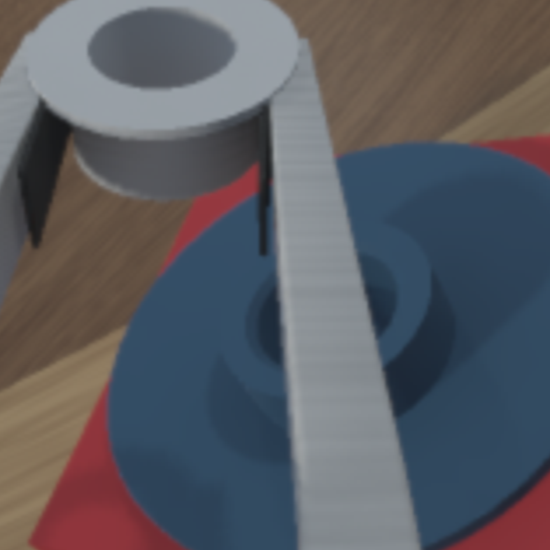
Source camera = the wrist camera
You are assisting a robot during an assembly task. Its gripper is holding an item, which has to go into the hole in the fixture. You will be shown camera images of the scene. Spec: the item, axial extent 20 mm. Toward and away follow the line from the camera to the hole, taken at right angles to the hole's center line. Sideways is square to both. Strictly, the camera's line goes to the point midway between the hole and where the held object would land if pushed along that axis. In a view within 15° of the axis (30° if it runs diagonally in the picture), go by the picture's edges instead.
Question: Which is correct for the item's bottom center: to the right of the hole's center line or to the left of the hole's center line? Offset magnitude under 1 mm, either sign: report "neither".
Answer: Left
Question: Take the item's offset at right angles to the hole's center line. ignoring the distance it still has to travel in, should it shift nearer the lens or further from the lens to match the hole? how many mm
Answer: further from the lens, 14.2 mm
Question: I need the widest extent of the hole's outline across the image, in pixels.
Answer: 152 px
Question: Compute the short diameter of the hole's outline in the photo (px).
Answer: 106 px
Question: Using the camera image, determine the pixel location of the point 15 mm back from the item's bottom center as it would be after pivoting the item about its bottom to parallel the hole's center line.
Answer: (130, 75)
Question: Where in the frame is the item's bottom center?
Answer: (169, 137)
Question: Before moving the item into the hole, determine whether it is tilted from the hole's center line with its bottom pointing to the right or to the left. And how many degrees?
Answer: Left, 21.5 degrees
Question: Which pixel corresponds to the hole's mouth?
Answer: (323, 304)
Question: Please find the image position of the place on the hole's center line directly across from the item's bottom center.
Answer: (183, 79)
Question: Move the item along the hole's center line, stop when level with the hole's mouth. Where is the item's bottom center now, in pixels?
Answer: (319, 361)
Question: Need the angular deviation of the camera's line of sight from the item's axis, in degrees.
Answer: 51.5 degrees
